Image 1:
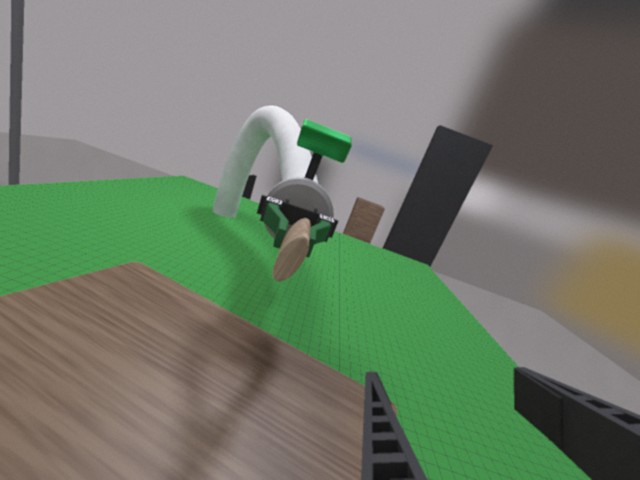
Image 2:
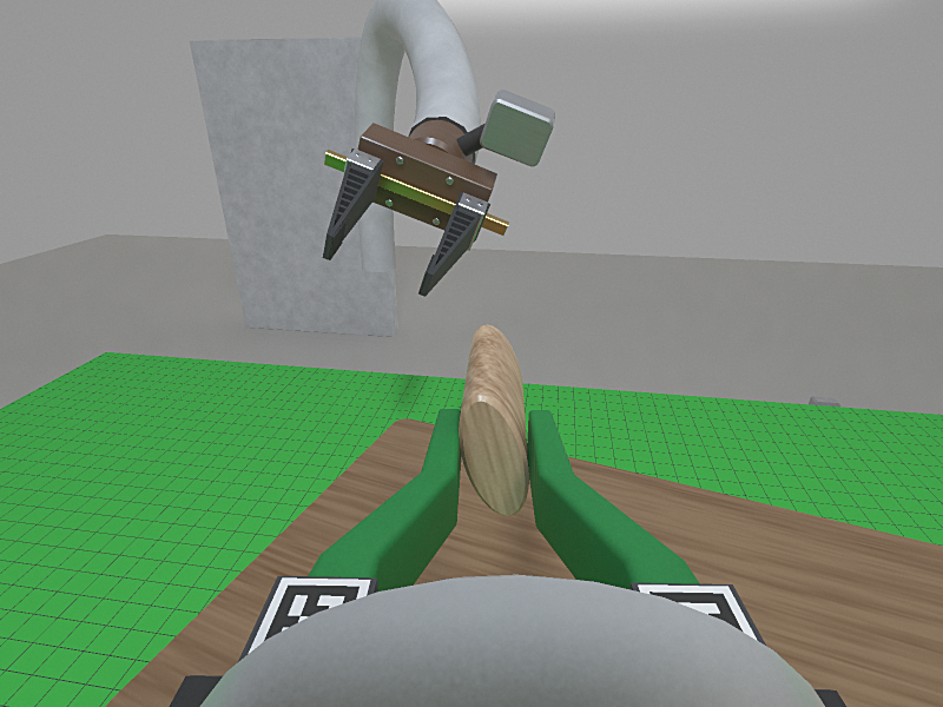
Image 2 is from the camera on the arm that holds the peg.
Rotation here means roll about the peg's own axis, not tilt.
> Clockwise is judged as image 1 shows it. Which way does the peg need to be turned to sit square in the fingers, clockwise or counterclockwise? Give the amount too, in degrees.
counterclockwise, 14 deg
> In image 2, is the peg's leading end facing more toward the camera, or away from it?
away
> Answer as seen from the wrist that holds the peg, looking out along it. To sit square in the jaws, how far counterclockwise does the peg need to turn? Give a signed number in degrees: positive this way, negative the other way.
-14
